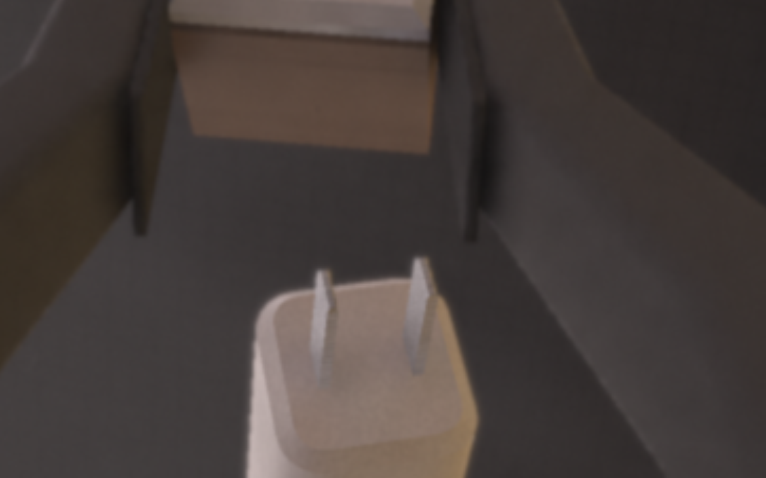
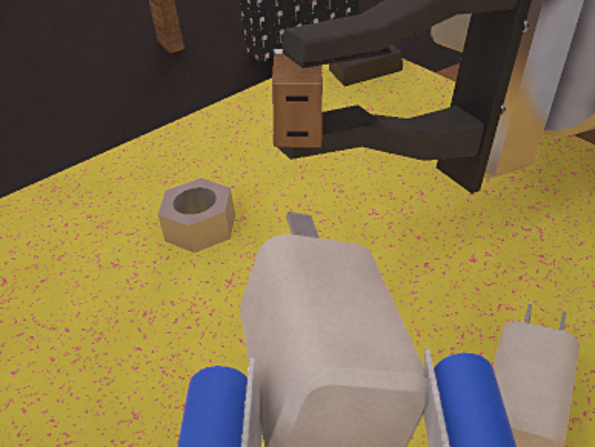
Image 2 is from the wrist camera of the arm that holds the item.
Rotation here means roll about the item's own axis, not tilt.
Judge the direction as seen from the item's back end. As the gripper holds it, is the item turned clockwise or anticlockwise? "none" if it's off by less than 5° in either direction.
Clockwise

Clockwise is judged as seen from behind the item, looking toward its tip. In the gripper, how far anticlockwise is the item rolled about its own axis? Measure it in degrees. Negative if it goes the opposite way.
-21.1
